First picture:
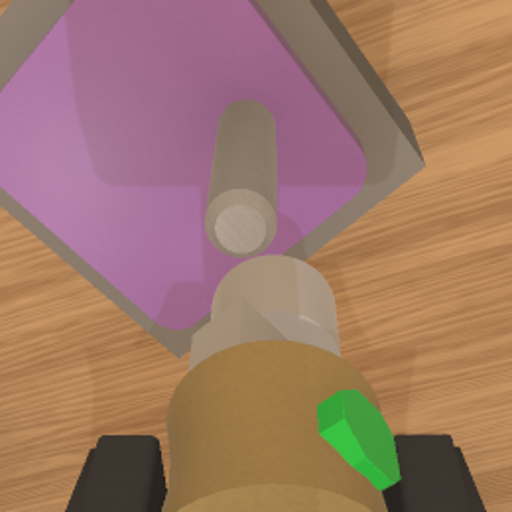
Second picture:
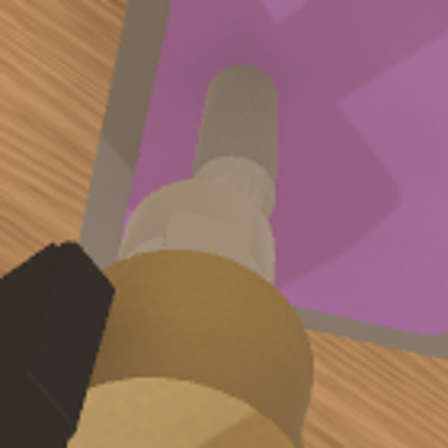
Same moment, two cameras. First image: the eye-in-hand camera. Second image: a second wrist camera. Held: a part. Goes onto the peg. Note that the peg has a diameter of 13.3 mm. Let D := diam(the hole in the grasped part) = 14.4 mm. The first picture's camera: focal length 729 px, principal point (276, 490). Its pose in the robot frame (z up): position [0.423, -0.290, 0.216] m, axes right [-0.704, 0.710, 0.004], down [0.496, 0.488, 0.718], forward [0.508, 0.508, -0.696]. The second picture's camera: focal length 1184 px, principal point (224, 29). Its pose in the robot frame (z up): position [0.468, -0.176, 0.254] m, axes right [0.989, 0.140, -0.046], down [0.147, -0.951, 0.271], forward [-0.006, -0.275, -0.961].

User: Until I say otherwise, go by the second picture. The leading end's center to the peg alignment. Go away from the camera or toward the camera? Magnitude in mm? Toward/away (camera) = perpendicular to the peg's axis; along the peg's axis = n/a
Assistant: Away, 4.8 mm
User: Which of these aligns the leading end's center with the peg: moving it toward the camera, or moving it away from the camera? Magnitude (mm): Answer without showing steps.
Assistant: Away, 4.8 mm
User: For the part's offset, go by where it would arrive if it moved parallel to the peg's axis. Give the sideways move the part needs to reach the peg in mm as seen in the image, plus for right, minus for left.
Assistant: +3.7 mm
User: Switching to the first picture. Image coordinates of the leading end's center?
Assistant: (273, 310)
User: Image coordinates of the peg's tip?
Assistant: (240, 229)
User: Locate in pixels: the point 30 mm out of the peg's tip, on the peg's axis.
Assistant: (234, 320)
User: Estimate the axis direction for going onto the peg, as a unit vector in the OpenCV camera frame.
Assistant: [0.00, -0.72, 0.70]
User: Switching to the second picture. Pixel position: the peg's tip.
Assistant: (231, 202)
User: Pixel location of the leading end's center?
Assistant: (198, 248)
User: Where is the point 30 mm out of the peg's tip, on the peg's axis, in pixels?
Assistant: (221, 299)
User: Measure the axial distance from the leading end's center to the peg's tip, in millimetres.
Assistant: 26.3 mm
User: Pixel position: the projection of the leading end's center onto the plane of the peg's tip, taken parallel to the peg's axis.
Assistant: (210, 169)
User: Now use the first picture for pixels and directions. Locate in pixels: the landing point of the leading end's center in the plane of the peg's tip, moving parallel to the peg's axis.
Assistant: (273, 232)
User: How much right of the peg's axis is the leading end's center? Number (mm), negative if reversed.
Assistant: 6.1
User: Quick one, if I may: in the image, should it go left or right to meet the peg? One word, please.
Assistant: left
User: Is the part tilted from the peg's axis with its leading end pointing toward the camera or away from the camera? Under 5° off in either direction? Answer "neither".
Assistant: neither
